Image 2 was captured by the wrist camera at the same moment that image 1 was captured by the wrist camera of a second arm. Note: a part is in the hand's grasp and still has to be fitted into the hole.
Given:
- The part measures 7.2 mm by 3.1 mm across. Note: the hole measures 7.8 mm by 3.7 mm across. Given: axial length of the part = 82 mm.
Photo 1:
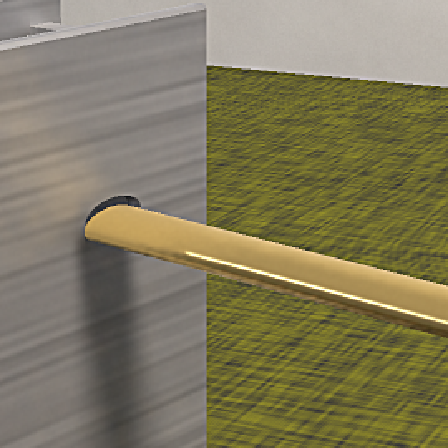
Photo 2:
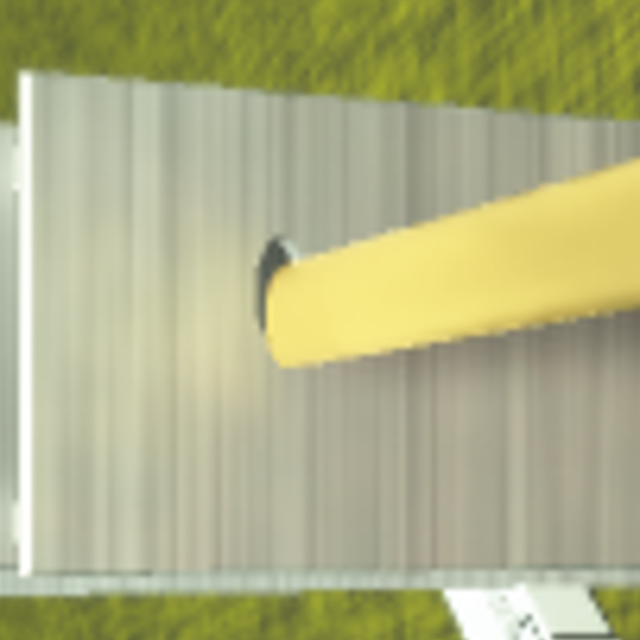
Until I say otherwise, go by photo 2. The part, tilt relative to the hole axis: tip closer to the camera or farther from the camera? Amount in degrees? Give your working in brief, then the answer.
Tip at (286, 316)
30 mm back along its center line: (485, 269)
If it were straight, that would be at (474, 268)
The difference has a component of 10.4 px farther from the camera
At about 16.27 px/mm, that's 10.4 / 16.27 = 0.6 mm
Its back end leans asin(0.6 / 30) = 1° that way, so its tip points closer to the camera
=> closer, 1°
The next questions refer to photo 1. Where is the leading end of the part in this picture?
(110, 223)
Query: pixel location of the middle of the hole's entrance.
(113, 216)
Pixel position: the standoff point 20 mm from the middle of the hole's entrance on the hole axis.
(289, 257)
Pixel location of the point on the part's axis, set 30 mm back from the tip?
(389, 296)
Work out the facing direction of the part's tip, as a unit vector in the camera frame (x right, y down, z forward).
[-0.77, -0.14, 0.62]
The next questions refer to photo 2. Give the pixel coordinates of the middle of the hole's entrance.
(280, 293)
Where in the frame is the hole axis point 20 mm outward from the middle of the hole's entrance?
(394, 260)
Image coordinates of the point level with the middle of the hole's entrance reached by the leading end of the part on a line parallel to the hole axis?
(280, 318)
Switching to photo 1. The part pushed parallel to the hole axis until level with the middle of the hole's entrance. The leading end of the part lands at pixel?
(101, 220)
